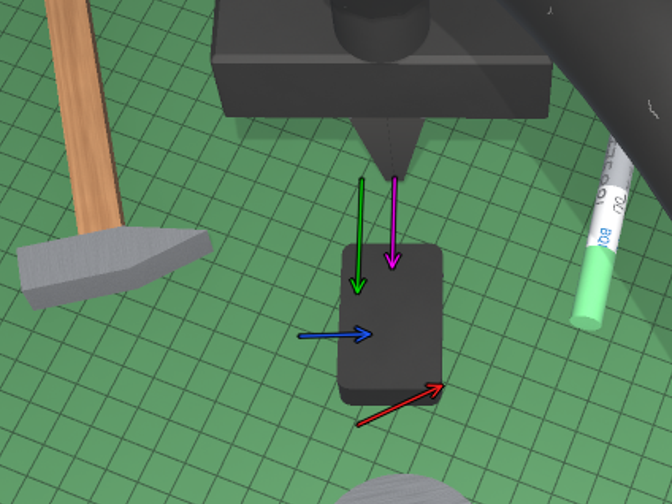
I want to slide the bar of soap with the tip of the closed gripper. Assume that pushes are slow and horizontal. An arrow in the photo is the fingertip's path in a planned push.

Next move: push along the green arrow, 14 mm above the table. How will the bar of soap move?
It slides, and turns counterclockwise by about 10° (seen from above).
